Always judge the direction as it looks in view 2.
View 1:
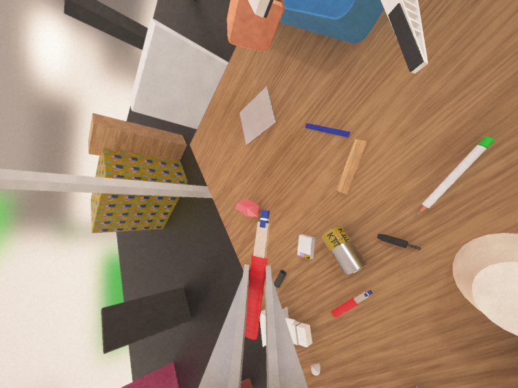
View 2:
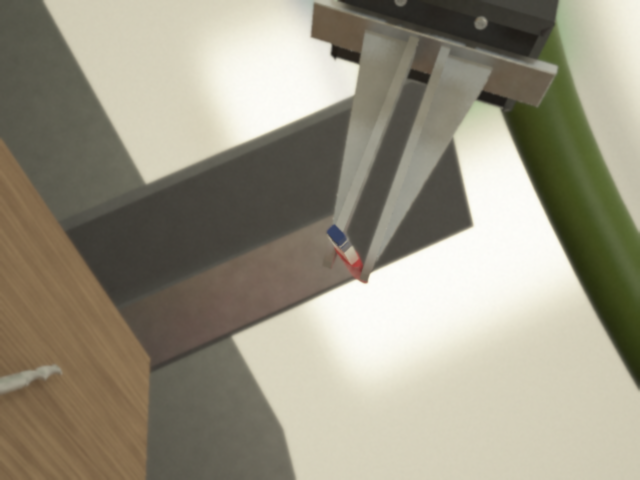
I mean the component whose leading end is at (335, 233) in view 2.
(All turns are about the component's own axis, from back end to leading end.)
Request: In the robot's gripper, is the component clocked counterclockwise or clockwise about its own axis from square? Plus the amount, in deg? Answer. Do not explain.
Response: Clockwise, 28°

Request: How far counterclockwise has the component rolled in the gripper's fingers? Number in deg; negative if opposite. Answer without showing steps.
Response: -28
